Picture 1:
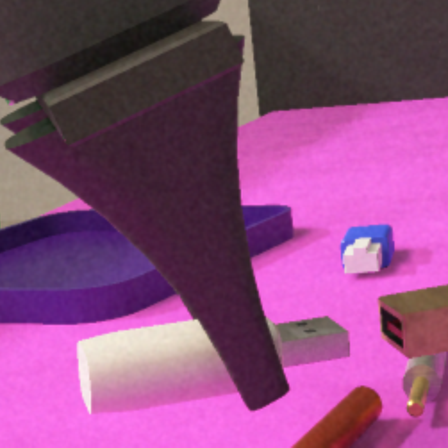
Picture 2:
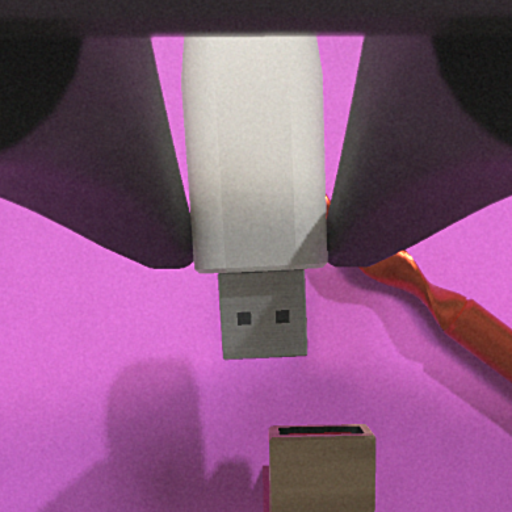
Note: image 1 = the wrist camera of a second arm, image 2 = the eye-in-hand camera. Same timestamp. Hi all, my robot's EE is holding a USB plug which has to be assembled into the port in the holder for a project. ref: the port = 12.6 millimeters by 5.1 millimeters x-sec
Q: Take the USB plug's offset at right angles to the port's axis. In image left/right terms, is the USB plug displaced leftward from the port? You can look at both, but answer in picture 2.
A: Yes
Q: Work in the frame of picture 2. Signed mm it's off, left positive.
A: 8 mm
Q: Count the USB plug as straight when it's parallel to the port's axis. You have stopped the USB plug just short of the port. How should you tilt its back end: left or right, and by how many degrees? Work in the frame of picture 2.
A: Right, 2°
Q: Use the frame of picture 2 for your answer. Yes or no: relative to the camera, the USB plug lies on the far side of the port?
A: No
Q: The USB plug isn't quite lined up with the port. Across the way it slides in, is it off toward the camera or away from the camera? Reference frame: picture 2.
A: toward
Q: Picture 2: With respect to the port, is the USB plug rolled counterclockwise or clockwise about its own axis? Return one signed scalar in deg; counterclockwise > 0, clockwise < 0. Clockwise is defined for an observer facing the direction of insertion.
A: 0
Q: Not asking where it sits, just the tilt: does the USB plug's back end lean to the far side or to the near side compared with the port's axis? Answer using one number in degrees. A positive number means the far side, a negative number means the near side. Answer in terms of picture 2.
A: -2
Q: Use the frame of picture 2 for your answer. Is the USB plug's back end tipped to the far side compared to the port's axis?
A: No
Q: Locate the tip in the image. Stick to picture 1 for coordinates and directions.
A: (339, 335)
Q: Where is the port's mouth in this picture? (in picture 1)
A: (391, 327)
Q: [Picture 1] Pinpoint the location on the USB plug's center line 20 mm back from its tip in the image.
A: (223, 354)
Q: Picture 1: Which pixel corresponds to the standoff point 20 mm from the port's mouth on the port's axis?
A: (282, 347)
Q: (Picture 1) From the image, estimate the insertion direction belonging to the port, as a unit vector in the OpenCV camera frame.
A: [0.94, -0.10, 0.32]
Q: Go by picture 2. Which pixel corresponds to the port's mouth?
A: (320, 430)
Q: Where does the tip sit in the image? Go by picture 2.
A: (265, 356)
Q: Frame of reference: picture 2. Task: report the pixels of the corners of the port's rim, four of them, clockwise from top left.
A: (278, 427), (359, 425), (365, 433), (279, 435)
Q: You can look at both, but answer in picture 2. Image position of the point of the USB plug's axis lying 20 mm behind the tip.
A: (258, 210)
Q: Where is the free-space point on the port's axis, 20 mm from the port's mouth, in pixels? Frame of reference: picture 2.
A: (320, 296)
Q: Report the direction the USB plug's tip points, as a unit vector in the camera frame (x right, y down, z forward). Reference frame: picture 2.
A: [0.05, 0.97, 0.22]
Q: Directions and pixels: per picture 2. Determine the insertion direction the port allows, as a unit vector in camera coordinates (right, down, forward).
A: [0.02, 0.98, 0.19]
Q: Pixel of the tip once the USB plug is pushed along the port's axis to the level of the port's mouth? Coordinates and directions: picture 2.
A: (266, 435)
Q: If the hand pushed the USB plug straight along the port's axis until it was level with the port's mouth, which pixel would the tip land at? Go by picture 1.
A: (404, 323)
